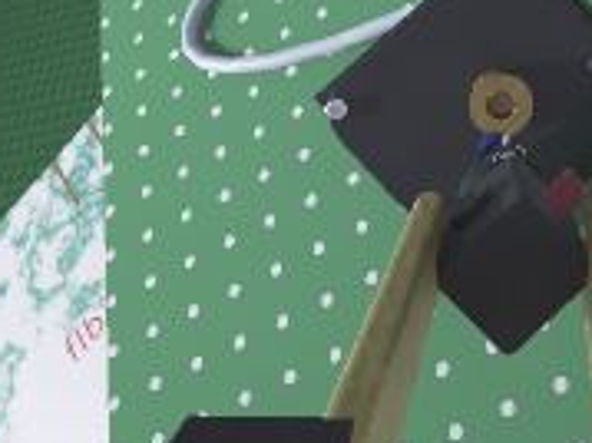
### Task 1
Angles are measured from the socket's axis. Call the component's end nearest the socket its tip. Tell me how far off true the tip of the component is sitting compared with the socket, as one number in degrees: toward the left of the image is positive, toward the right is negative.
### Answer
6°
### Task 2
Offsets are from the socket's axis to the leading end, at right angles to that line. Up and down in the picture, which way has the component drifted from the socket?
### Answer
Down
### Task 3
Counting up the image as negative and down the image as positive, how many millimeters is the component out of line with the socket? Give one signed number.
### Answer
+4 mm
